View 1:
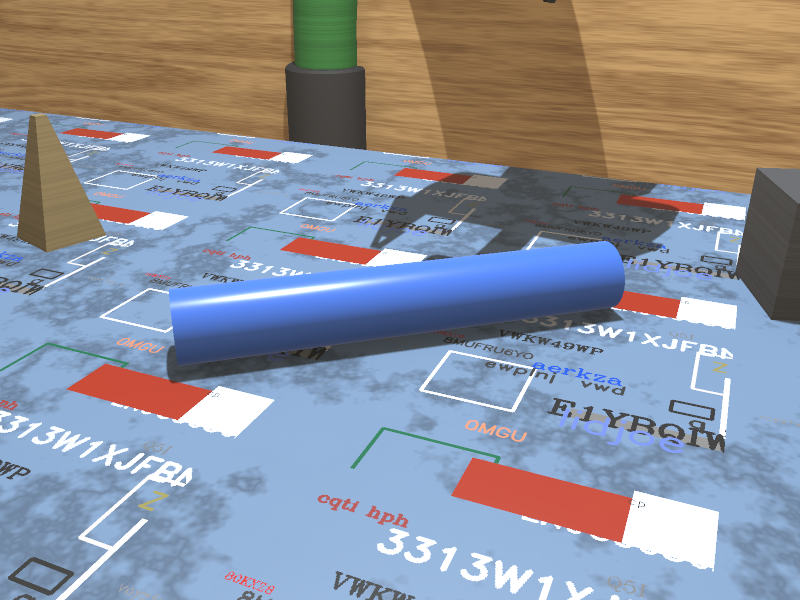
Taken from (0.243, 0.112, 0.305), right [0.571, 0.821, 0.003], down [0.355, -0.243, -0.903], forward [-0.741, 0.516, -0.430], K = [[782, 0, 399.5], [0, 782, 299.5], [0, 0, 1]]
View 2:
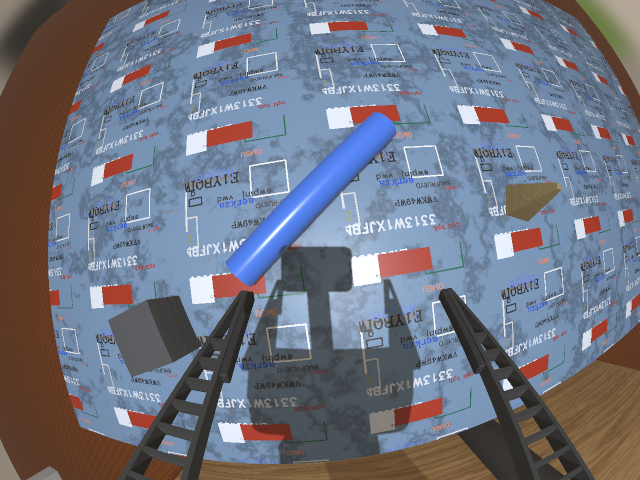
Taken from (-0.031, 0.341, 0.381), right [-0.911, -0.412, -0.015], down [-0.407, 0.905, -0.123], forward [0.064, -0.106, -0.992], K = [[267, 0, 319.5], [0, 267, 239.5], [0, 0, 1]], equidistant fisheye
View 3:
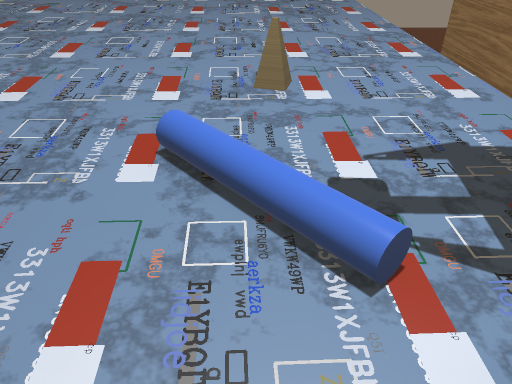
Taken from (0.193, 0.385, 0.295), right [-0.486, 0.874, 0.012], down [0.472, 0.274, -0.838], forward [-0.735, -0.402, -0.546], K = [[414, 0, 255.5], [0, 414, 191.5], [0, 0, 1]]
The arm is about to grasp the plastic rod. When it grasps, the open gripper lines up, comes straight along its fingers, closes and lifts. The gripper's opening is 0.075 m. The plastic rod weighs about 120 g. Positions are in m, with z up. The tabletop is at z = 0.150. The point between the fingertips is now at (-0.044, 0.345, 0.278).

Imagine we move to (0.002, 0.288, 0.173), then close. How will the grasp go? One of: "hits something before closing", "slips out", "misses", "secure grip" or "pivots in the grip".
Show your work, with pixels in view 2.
Open fingertips: (267, 196) and (358, 196)
Their height above the table: 0.023 m
Way in: clear.
The fingers overlap it by 0.010 m from their tips.
They meet a corner or a slope.
That's too steep for friction to hold.
Answer: slips out

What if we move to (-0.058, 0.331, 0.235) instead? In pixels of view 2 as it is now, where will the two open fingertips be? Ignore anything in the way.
(307, 277) and (437, 275)

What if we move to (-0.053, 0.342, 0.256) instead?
(283, 293) and (437, 290)

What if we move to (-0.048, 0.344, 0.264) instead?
(270, 294) and (434, 292)

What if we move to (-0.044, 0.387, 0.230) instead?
(247, 350) and (374, 352)

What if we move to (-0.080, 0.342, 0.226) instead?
(334, 309) and (453, 304)

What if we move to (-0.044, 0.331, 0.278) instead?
(268, 263) and (451, 261)

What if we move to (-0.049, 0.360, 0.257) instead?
(261, 323) and (417, 321)

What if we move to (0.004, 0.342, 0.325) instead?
(86, 219) and (343, 211)
